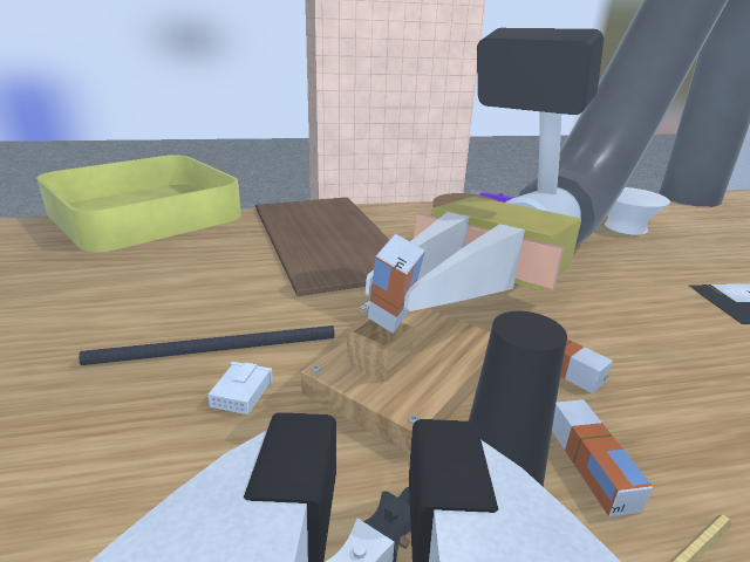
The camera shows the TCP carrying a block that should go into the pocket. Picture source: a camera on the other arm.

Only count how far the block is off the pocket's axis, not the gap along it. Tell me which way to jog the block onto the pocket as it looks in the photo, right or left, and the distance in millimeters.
Left, 3.3 millimeters

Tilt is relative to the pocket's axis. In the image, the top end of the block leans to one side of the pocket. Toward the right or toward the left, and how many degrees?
Toward the right, 4°

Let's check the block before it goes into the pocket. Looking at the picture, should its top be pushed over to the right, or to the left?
Left

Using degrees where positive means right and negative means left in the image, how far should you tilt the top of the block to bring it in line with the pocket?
-4°

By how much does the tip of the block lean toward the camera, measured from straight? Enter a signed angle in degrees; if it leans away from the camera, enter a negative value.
-29°

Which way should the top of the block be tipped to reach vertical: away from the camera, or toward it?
away
